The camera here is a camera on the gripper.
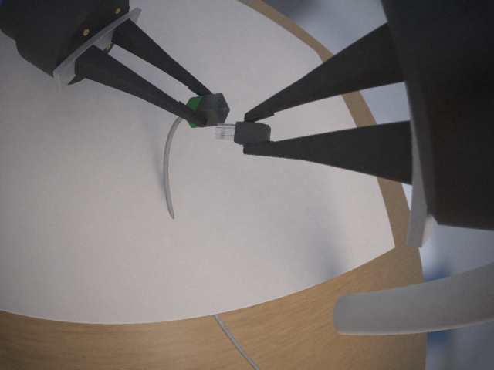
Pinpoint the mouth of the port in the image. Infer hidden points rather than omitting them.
[222, 109]

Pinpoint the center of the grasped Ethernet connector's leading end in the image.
[218, 132]

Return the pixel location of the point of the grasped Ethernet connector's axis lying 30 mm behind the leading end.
[258, 134]

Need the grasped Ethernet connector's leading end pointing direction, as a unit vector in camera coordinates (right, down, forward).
[-0.95, -0.13, 0.29]

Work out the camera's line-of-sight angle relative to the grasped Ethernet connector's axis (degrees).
65°

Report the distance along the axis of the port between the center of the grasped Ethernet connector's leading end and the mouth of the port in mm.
0.8 mm

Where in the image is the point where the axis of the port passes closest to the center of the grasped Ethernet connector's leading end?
[223, 109]

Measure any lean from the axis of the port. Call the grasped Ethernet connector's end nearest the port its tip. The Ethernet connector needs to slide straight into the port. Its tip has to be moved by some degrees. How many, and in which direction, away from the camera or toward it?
5 degrees, away from the camera.

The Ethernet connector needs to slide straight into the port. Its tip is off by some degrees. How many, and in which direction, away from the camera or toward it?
5 degrees, toward the camera.

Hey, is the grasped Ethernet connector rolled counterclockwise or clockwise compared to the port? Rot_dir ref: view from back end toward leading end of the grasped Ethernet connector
counterclockwise

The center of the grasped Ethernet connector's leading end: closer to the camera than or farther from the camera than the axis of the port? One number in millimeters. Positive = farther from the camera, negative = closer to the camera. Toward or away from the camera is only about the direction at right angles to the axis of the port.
-9.7

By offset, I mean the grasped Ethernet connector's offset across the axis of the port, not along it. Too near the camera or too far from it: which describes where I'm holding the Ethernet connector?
Too near the camera.
